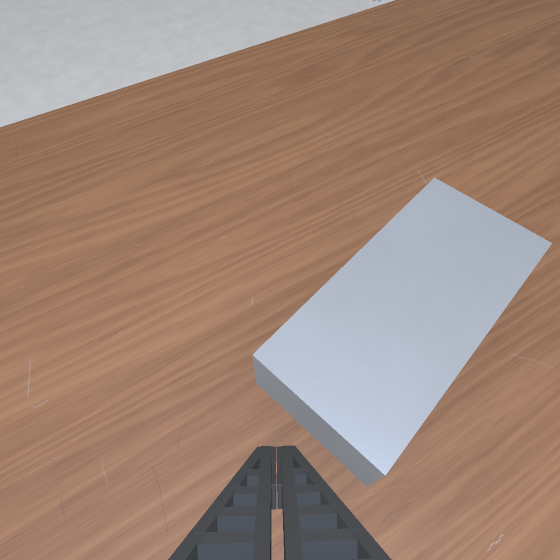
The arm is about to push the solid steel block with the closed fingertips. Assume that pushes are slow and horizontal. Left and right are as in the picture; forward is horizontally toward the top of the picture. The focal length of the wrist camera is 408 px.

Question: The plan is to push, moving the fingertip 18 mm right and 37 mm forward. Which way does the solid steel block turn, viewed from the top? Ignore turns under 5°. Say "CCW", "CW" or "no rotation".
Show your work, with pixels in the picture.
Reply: The push goes from (276, 456) to (328, 339).
In the picture, it goes mostly up.
The center of mass is at (404, 312). Projected to the push's height, it's at (411, 301).
The push's line passes left of the center of mass.
Pushing up, left of the center of mass, turns it clockwise.
Answer: CW

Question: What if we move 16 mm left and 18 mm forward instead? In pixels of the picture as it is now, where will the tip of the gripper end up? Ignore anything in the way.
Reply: (225, 394)

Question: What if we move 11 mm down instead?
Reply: (276, 462)

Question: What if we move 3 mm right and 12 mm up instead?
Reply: (286, 448)
